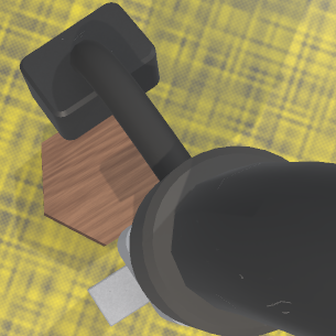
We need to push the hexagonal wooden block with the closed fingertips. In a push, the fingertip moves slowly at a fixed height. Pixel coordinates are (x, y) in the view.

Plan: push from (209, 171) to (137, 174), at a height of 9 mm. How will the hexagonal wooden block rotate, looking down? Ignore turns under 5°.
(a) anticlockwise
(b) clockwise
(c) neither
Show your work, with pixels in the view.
In the view, it goes mostly left.
The center of mass is at (101, 177).
The push's line passes through the center of mass.
Pushing left, through the center of mass, slides it with almost no turn.
Answer: c
